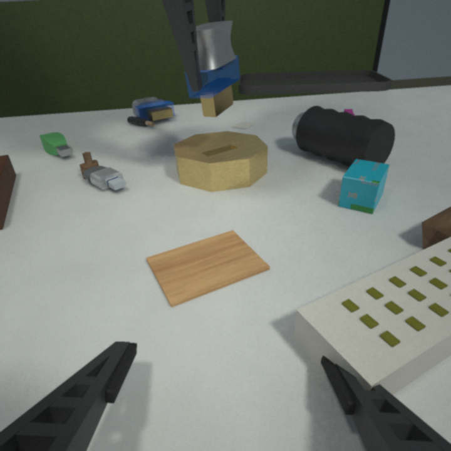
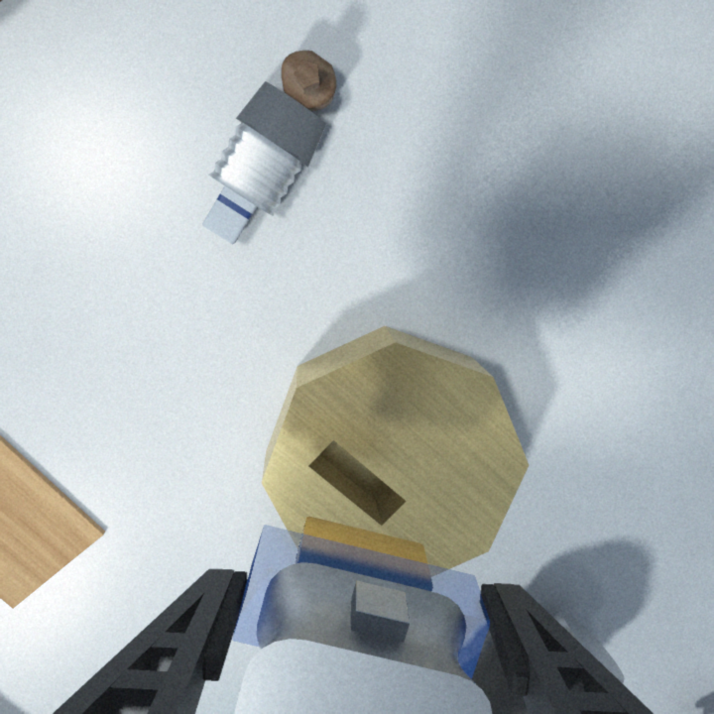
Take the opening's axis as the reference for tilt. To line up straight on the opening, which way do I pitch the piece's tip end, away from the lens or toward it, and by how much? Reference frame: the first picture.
Toward the lens, 4°
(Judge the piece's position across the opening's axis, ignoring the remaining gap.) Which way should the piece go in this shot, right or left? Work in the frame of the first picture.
It should go left.
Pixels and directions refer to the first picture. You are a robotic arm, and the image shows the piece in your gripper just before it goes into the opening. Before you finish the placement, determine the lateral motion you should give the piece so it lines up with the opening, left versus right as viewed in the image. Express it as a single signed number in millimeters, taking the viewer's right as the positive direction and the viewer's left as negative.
-0.8 mm
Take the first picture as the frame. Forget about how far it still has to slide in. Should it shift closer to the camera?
No
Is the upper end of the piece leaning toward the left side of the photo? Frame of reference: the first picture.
Yes
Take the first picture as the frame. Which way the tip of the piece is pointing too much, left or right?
It points too much to the right.
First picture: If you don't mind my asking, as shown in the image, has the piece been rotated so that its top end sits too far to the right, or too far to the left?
Its top end sits 5° too far to the left.
